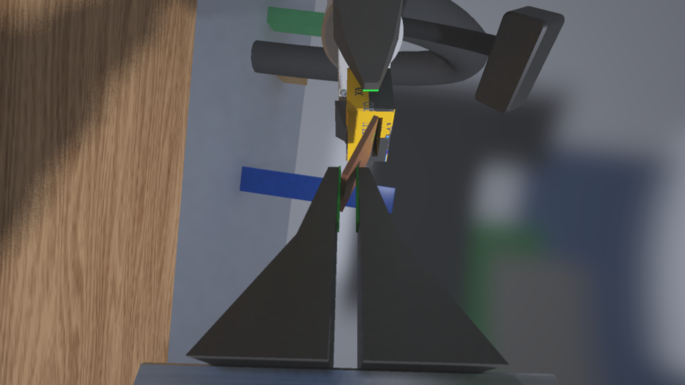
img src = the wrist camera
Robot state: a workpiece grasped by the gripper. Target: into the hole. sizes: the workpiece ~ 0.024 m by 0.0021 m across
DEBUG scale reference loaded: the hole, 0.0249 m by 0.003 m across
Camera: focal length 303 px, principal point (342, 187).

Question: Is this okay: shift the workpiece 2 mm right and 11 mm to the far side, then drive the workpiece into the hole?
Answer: No. Swing the workpiece's tail end 21.4° right and 3.0° to the far side, pivoting on its leading end. Turn it 4.8° counterclockwise, as seen from its tail end. Then make that move, and push it straight in.

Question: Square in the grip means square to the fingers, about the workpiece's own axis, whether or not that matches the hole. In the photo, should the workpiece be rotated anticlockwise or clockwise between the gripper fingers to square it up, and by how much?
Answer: It should be rotated 4.8° anticlockwise between the fingers.

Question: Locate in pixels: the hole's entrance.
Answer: (376, 138)

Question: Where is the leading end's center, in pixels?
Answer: (371, 137)

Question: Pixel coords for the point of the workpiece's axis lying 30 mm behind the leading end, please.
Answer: (343, 190)

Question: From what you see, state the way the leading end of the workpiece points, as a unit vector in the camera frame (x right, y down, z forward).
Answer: [0.39, -0.74, 0.54]

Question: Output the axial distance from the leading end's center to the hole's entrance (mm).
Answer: 10 mm

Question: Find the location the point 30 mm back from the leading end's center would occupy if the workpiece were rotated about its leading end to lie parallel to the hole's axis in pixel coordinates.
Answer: (374, 196)

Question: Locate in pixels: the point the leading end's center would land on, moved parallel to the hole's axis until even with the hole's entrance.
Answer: (371, 120)
